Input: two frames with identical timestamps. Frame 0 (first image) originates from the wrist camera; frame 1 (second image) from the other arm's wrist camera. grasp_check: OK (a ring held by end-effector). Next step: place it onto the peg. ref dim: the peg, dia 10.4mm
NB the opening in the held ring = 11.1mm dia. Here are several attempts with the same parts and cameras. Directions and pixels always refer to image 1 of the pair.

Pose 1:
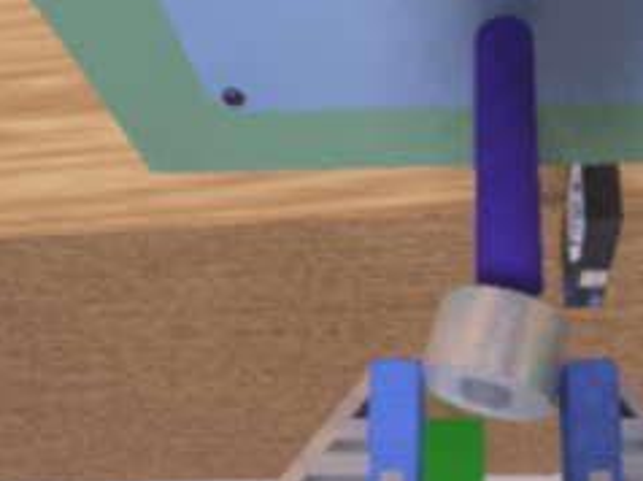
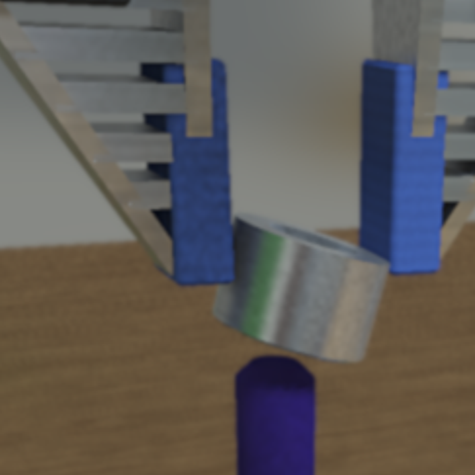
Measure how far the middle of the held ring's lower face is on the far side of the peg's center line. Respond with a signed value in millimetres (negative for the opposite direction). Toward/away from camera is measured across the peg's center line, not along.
-2.9
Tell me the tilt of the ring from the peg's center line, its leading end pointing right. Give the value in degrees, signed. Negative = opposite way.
15

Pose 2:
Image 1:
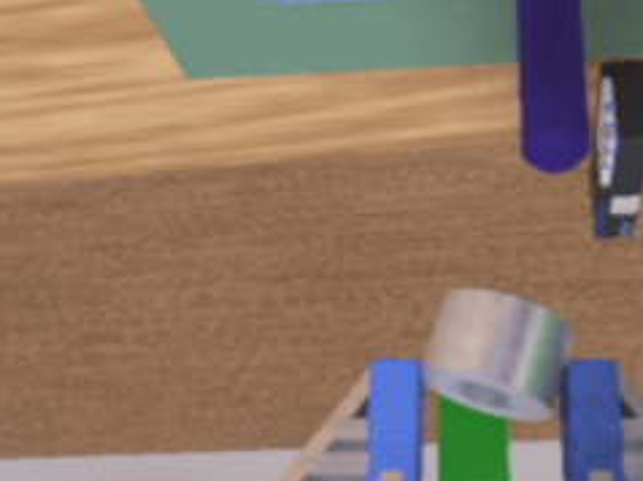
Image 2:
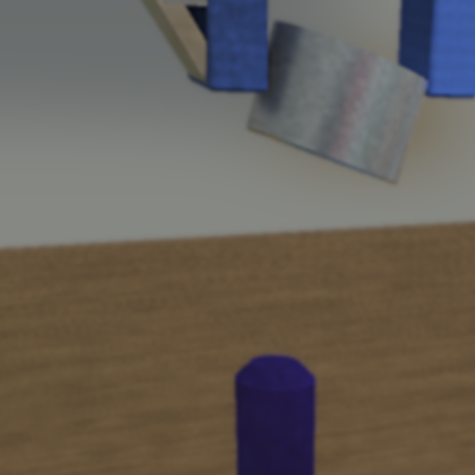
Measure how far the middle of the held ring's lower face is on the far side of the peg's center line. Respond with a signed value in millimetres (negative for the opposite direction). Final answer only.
3.4
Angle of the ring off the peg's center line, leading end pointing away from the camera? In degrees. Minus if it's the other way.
0
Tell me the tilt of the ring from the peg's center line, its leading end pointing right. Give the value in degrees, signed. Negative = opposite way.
18

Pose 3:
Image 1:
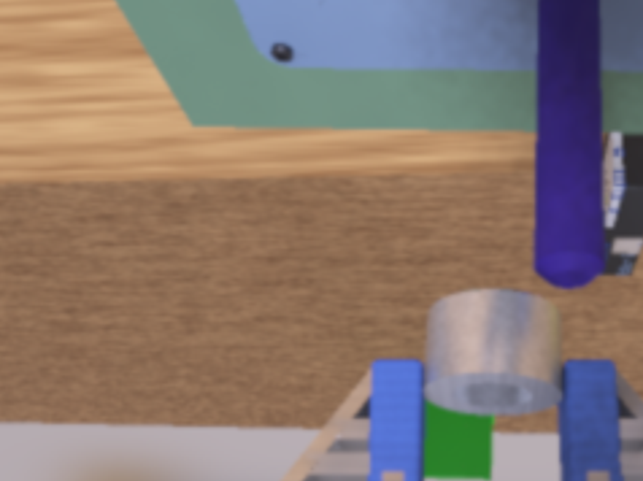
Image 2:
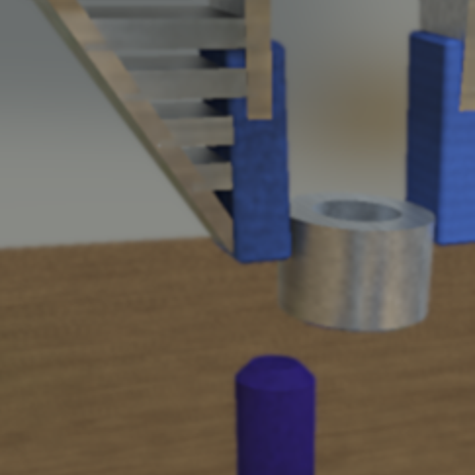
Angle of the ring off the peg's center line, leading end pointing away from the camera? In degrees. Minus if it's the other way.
2
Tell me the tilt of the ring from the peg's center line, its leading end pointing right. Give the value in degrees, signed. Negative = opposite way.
0

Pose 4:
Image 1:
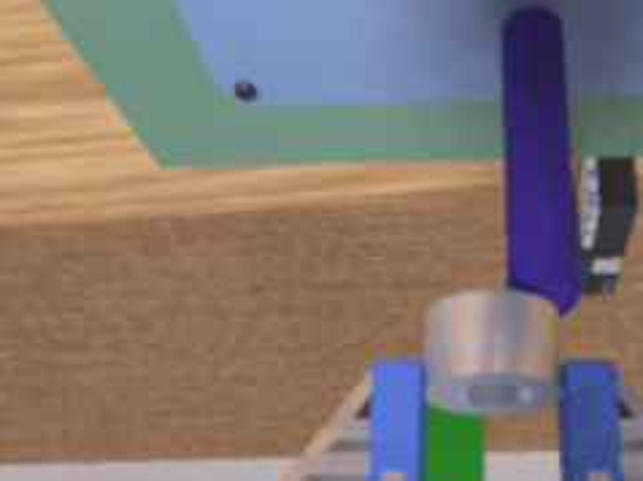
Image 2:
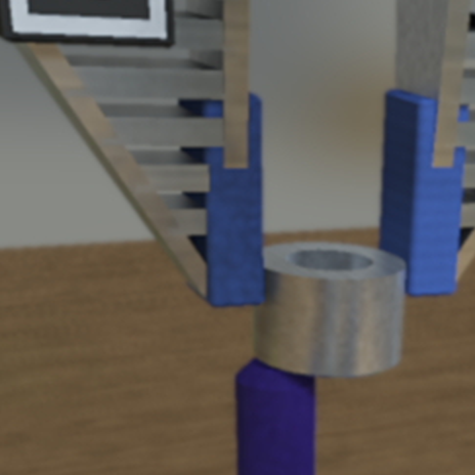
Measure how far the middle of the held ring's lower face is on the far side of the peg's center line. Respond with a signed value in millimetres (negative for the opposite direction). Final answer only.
0.3
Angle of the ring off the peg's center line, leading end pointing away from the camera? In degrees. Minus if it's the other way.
0
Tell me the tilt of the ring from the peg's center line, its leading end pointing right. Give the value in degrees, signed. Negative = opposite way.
0

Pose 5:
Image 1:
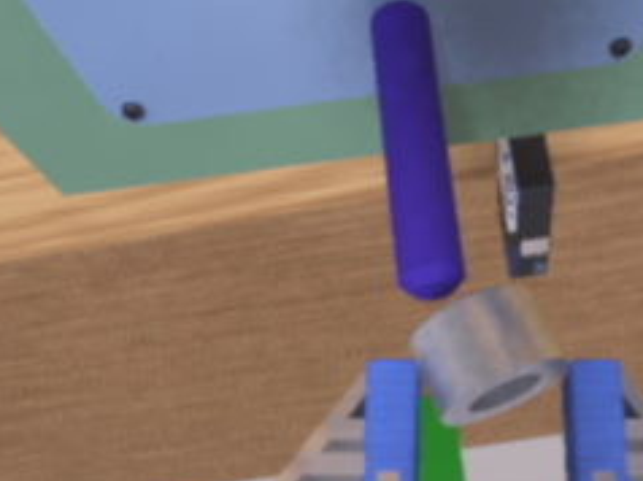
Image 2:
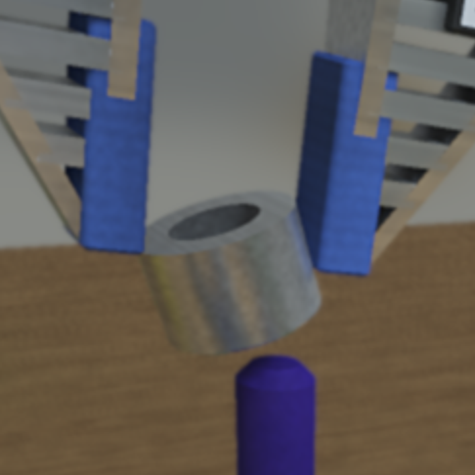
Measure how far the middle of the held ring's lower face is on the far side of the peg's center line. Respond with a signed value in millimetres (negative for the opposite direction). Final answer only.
-2.0
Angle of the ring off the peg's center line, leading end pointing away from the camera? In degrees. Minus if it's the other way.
-1
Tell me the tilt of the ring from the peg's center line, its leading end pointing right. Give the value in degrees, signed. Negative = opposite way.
-17
